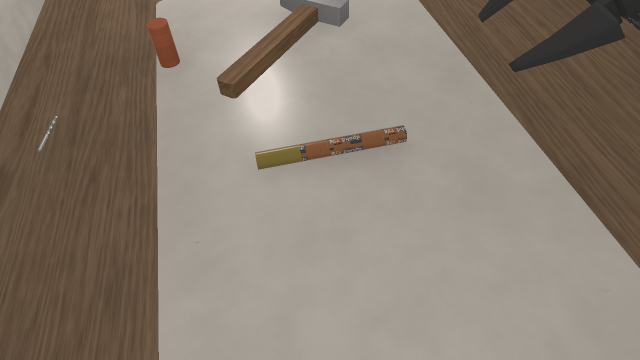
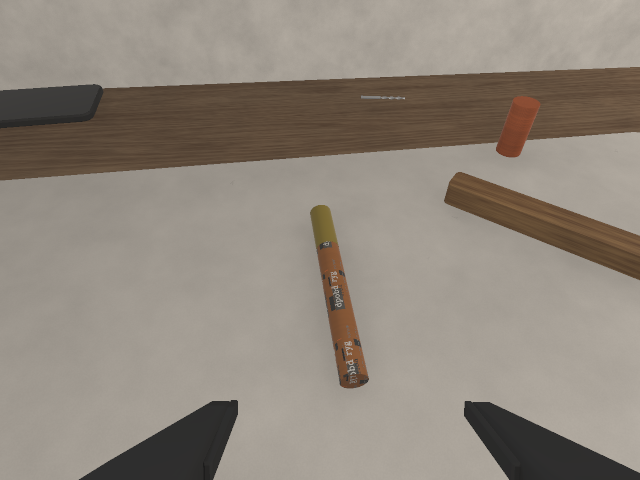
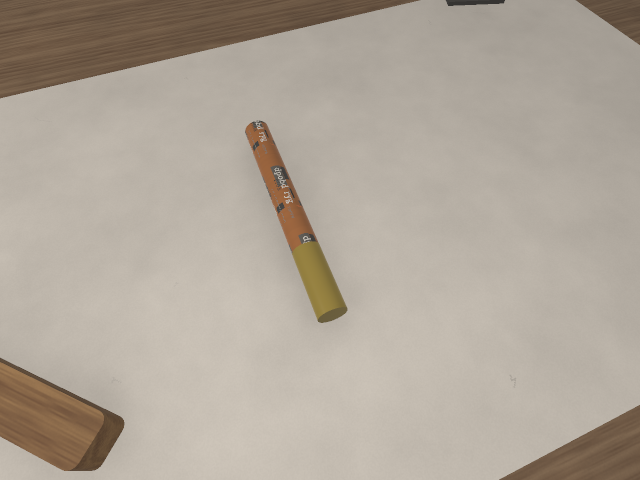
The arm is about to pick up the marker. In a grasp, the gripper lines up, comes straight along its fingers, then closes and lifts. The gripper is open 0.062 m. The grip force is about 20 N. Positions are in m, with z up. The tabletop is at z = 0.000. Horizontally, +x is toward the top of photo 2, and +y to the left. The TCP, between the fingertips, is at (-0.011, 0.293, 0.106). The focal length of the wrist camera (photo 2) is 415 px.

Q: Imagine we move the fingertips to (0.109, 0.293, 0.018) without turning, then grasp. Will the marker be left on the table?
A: Yes.

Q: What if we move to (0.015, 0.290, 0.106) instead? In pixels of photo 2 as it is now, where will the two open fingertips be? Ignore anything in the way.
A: (258, 327) and (452, 328)

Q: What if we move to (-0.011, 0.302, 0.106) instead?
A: (205, 406) and (431, 407)

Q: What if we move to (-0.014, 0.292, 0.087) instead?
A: (248, 444) and (453, 444)

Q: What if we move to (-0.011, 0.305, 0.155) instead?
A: (145, 297) and (467, 299)
